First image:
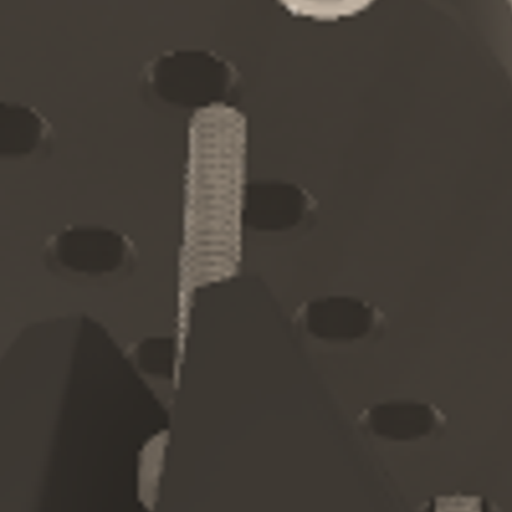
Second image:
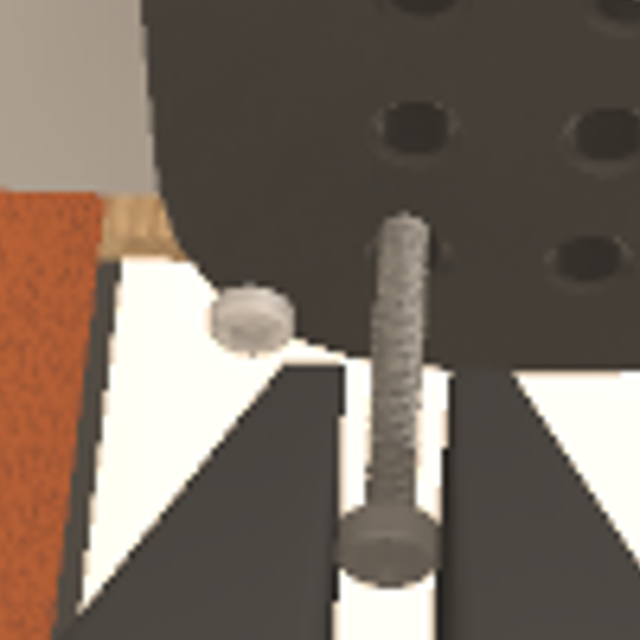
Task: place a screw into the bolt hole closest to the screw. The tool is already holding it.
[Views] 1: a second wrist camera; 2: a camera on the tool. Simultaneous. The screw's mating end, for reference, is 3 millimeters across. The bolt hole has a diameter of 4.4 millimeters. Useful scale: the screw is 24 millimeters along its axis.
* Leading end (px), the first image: (218, 122)
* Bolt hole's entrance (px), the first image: (190, 87)
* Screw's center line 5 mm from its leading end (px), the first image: (214, 195)
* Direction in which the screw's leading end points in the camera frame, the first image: [0.09, -0.84, 0.54]
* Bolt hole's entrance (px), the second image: (409, 259)
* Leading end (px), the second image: (404, 230)
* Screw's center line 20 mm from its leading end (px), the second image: (390, 505)
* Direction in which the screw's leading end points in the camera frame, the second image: [0.09, -0.84, 0.53]
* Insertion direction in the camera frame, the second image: [0.09, -0.84, 0.53]
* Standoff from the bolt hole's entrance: 0.1 mm
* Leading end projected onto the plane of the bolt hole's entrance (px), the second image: (404, 228)
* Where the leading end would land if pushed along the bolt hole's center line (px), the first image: (218, 120)
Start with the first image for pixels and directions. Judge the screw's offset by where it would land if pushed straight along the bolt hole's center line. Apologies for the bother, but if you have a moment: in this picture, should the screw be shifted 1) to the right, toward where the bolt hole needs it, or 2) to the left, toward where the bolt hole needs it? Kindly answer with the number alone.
2
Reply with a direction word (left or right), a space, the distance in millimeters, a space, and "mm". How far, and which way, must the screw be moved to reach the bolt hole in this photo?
left 1.6 mm
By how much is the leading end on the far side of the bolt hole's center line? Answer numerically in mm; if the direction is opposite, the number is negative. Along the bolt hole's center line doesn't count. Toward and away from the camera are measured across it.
2.4
